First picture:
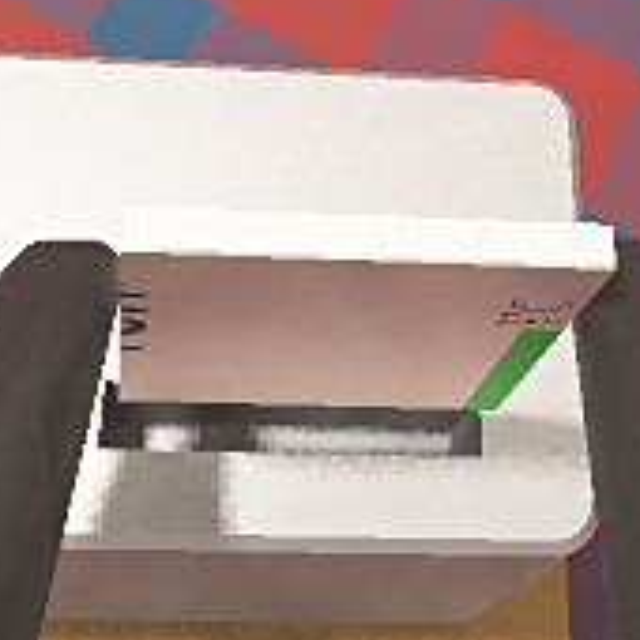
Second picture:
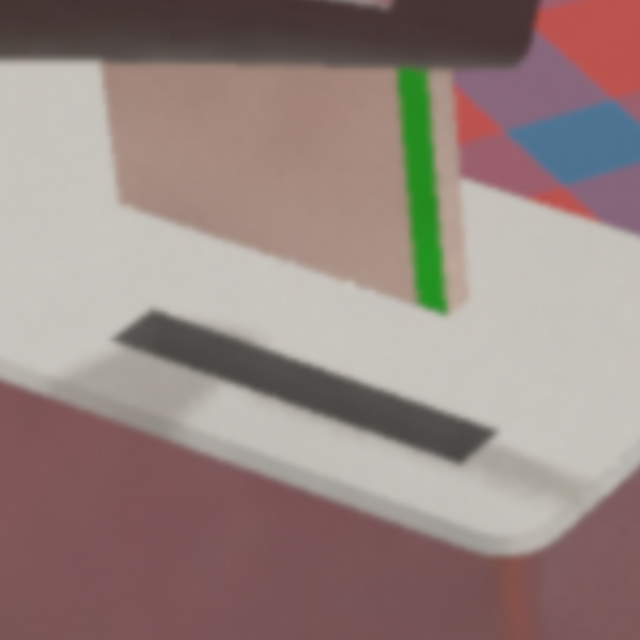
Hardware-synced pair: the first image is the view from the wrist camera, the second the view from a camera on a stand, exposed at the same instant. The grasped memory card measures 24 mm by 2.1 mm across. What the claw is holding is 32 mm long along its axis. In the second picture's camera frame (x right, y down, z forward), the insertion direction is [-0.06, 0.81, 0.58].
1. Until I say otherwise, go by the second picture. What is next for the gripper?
It's lined up and straight, so guide it straight in.
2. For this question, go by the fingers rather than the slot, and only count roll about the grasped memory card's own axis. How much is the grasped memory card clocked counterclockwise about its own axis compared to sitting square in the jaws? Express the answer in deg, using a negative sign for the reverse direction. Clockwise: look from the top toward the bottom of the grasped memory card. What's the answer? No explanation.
0.3
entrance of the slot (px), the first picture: (293, 419)
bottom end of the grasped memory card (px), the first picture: (310, 387)
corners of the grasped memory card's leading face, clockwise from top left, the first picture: (121, 364), (494, 375), (495, 410), (117, 400)
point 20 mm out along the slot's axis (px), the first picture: (323, 347)
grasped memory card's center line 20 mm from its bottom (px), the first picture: (344, 303)
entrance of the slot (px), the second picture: (303, 385)
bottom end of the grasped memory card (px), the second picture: (292, 254)
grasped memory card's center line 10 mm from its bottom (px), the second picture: (277, 110)
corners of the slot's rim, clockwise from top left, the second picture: (108, 340), (152, 307), (501, 430), (460, 465)
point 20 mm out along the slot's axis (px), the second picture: (273, 102)
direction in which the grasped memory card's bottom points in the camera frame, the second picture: [-0.06, 0.81, 0.58]
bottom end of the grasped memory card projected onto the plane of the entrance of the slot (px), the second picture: (306, 386)
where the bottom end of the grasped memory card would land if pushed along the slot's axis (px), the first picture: (296, 419)
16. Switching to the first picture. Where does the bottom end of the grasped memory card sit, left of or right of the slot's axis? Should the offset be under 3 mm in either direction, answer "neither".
neither
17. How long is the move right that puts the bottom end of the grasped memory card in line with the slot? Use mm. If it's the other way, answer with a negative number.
0
